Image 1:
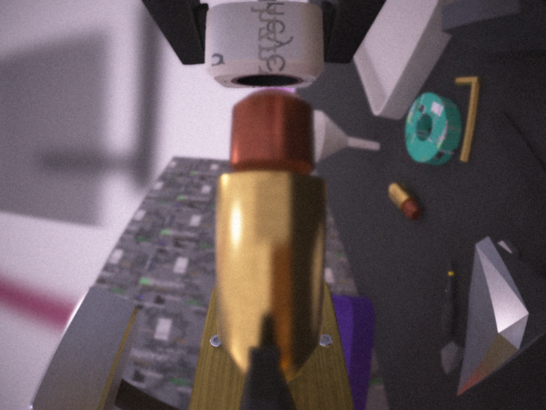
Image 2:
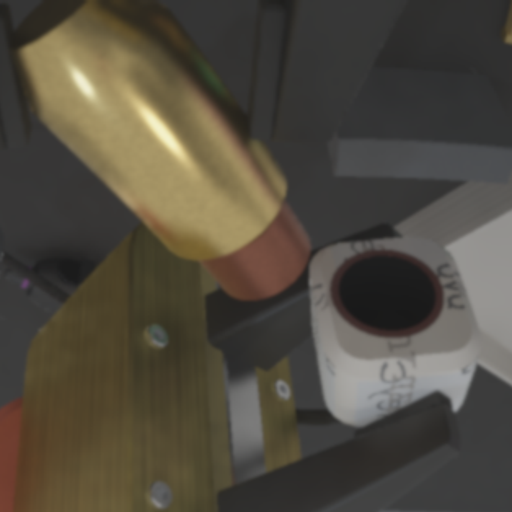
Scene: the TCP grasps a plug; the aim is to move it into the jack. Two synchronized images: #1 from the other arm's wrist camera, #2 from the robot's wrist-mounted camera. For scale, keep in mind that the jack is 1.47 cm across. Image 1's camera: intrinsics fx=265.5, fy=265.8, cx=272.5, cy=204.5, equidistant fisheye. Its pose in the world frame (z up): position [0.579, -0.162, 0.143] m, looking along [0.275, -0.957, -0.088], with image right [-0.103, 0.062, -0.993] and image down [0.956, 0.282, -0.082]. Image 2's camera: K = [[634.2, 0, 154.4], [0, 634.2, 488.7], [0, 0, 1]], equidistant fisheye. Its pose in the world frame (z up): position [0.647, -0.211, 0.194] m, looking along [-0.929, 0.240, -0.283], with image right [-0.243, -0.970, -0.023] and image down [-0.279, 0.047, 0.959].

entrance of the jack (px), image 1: (267, 80)
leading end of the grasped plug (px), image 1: (273, 101)
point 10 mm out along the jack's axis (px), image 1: (267, 122)
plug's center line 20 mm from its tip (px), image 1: (271, 218)
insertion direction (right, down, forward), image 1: [0.00, -0.96, -0.28]
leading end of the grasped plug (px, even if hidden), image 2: (269, 266)
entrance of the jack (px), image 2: (387, 291)
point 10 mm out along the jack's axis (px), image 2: (391, 244)
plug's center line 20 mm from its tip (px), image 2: (197, 172)
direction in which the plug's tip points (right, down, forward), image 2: [0.55, 0.31, 0.78]
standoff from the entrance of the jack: 7 mm
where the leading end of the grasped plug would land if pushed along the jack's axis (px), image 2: (273, 296)
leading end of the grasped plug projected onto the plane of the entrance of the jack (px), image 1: (273, 64)
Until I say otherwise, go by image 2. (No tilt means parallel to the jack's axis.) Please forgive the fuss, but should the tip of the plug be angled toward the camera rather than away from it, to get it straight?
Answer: Yes
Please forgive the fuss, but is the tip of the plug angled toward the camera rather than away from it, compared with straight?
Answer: No
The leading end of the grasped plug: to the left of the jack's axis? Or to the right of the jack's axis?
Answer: left
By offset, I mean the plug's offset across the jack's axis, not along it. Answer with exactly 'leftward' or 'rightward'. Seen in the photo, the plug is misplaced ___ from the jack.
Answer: leftward
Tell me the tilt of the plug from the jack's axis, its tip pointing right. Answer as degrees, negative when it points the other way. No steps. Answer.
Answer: 19.1
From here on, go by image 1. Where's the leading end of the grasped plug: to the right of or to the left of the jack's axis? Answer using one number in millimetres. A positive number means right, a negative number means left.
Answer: 1
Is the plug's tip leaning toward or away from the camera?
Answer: It's leaning away from the camera.
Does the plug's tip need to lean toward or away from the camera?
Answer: It needs to lean toward the camera.
